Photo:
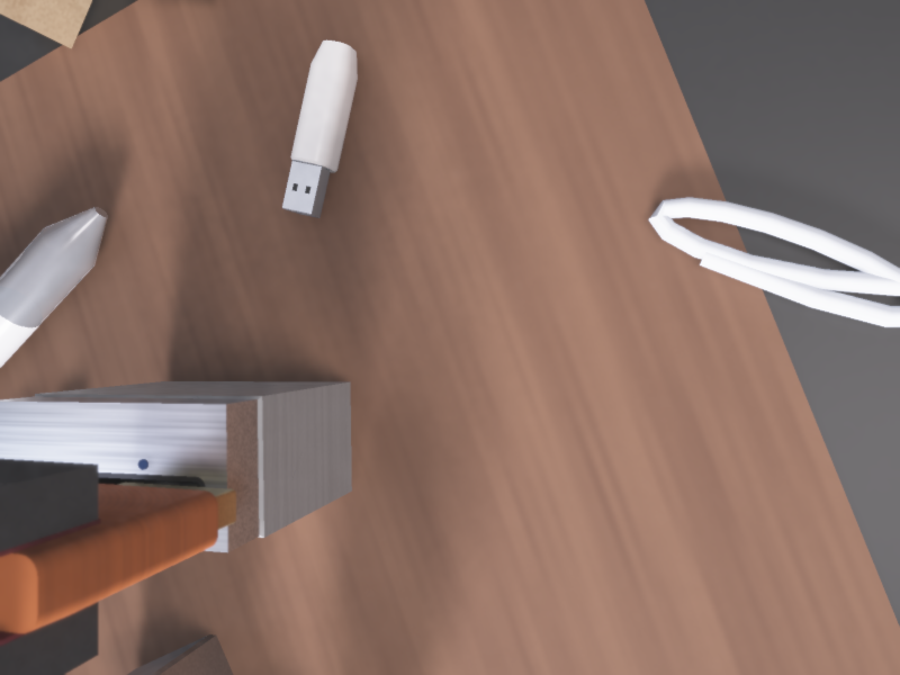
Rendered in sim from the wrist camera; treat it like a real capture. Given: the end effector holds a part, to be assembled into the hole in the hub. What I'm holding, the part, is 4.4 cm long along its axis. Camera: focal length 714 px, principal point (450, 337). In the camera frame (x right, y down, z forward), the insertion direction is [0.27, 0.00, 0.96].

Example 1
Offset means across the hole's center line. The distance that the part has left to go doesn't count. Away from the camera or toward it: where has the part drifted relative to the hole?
Toward it
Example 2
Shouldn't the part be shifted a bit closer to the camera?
No
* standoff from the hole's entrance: 2.2 mm
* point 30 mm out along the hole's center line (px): (2, 542)
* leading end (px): (178, 502)
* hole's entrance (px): (144, 497)
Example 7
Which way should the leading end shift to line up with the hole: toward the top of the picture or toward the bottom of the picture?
up
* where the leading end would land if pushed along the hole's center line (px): (186, 499)
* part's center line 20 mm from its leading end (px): (94, 531)
